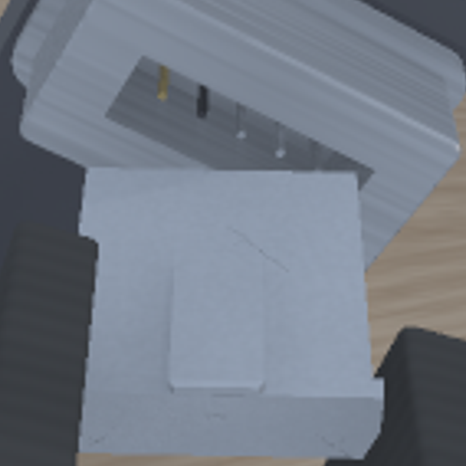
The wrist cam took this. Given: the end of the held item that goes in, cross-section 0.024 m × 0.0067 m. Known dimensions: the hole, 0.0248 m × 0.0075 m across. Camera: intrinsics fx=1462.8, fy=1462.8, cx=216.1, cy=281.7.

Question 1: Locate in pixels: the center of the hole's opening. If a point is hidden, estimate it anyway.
[241, 143]
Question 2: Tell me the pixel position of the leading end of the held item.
[221, 196]
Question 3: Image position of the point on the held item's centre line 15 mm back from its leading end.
[218, 313]
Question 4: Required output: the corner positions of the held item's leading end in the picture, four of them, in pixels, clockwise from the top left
[87, 165], [356, 170], [350, 226], [90, 221]
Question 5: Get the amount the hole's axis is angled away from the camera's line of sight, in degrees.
34
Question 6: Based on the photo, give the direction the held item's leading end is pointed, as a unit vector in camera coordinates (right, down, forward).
[0.02, -0.69, 0.72]
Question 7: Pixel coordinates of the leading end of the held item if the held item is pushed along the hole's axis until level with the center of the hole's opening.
[221, 163]
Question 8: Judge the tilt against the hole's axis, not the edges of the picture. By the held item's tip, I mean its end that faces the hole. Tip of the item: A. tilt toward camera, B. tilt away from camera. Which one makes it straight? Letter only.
B
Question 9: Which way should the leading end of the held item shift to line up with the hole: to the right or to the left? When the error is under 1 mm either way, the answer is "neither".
Right
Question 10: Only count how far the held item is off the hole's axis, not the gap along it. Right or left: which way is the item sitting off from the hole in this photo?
left
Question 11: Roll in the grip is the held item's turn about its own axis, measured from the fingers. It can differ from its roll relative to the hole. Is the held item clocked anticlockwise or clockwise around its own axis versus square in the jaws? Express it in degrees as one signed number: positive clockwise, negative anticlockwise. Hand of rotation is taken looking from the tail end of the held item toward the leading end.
-19
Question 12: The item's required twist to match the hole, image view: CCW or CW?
CW
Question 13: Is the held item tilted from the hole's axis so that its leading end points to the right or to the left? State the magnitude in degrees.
1° right
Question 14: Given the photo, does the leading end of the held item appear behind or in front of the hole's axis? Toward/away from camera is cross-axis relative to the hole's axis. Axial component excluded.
Behind
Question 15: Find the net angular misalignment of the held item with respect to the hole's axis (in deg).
4
